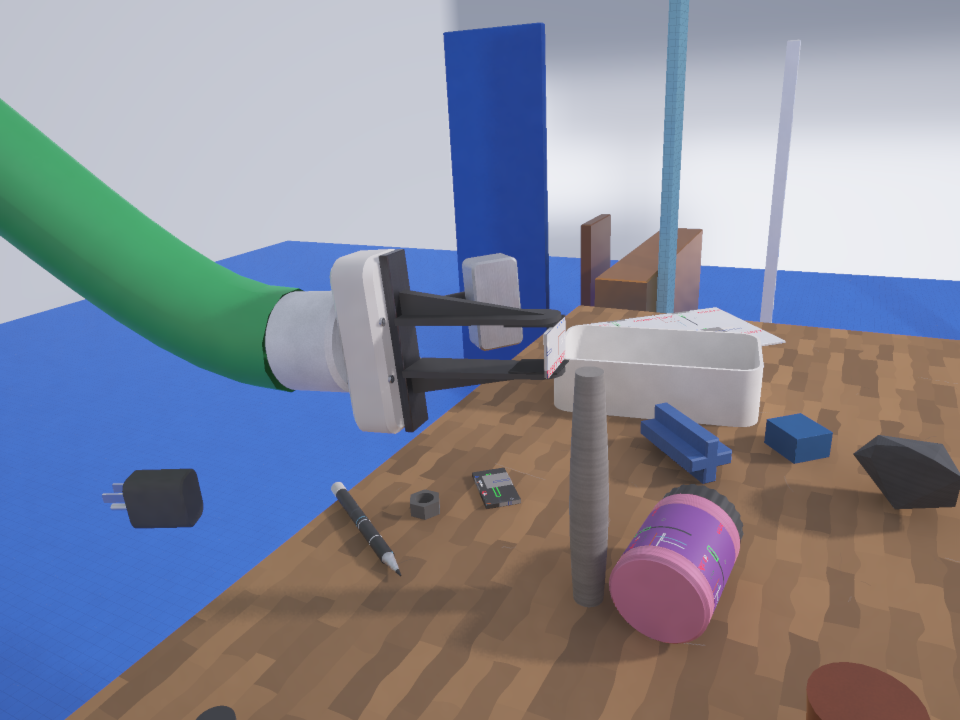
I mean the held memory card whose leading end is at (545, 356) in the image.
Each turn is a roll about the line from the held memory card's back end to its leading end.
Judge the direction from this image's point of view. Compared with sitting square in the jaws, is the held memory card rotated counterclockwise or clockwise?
clockwise
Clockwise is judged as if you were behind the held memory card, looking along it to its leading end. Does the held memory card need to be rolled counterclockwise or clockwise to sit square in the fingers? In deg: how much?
4.5 degrees clockwise
